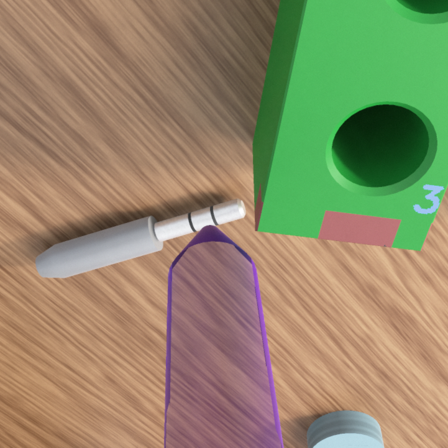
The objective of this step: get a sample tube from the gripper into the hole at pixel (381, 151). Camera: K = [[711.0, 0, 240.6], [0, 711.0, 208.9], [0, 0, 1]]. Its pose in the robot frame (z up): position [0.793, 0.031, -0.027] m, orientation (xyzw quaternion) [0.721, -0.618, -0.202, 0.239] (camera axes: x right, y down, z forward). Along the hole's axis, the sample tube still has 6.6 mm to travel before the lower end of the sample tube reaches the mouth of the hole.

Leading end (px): [209, 233]
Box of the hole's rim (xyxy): [332, 107, 430, 191]
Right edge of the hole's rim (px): [430, 145]
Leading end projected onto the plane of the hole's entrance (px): [210, 217]
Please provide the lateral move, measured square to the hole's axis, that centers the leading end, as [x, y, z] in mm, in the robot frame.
[25.3, -37.0, 0.0]
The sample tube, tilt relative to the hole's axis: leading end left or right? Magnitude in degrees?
Left, 5°
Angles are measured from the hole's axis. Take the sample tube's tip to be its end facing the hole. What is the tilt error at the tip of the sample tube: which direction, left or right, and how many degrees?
Left, 5°
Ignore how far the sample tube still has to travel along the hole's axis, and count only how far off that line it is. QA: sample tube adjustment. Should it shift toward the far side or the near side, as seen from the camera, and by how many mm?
Near side, 14 mm
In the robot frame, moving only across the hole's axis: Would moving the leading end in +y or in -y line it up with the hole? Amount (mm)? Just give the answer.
-y, 37 mm
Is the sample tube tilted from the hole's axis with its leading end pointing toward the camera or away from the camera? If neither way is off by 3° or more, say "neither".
Away
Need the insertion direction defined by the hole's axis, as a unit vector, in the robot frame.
[0.00, 0.00, -1.00]
